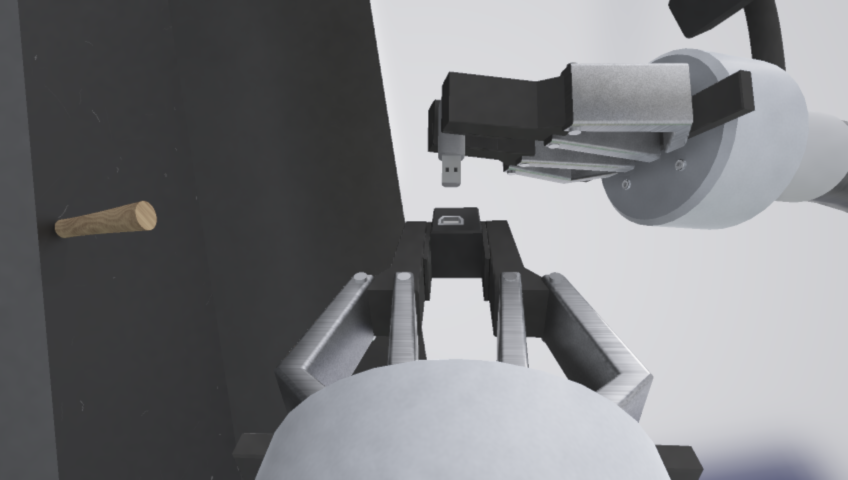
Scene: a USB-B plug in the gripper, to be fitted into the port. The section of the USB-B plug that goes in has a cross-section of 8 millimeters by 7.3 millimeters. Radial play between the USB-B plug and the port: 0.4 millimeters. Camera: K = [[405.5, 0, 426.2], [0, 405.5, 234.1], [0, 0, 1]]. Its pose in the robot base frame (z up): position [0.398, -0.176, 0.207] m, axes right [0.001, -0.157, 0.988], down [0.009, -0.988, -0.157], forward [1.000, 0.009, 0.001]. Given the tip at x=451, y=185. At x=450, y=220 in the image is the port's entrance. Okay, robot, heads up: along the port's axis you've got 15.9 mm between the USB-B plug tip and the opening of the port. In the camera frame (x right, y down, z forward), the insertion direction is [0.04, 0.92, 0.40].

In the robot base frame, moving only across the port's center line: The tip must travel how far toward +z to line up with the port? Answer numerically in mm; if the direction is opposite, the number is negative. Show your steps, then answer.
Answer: Move to the right ≈ -0.3 mm, along [-0.06, -0.14, 0.99]
Move further from the camera ≈ 0.1 mm, along [0.91, 0.40, 0.11]
z: -0.3 × 0.99 + 0.1 × 0.11 = -0.3 mm
Answer: -0.3
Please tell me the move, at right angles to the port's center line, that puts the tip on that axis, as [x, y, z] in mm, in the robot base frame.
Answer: [0.1, 0.1, -0.3]
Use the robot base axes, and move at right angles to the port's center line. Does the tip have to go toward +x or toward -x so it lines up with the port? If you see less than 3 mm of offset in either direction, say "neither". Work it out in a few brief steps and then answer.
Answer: Move to the right ≈ -0.3 mm, along [-0.06, -0.14, 0.99]
Move further from the camera ≈ 0.1 mm, along [0.91, 0.40, 0.11]
x: -0.3 × -0.06 + 0.1 × 0.91 = 0.1 mm
Answer: neither
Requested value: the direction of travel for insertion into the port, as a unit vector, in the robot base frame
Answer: [0.41, -0.91, -0.11]
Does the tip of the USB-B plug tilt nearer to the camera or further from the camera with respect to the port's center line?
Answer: nearer
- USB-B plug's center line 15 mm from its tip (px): x=451, y=151
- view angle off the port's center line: 68°
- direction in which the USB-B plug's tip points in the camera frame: [-0.02, 0.99, -0.14]
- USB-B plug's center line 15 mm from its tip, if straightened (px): x=450, y=149
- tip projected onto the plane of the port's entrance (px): x=451, y=220
